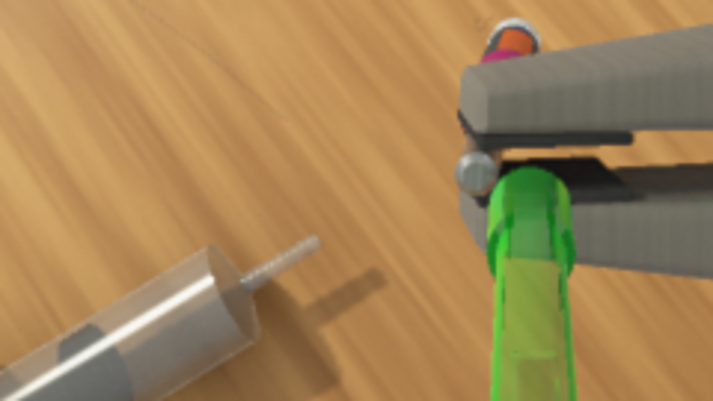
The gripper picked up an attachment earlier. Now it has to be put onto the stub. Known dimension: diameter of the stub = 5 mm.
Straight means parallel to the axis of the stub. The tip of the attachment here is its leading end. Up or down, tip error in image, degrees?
Up 6°
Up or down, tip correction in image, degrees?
Down 6°
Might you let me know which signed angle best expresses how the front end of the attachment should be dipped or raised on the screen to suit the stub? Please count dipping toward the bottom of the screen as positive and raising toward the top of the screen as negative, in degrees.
+6°
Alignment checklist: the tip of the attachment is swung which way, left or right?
left
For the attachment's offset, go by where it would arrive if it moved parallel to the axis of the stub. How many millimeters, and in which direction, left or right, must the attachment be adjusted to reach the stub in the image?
6.4 mm, left
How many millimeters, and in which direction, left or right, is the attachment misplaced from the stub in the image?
6.4 mm, right
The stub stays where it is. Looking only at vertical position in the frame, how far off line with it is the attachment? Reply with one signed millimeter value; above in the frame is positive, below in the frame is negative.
-2.4 mm
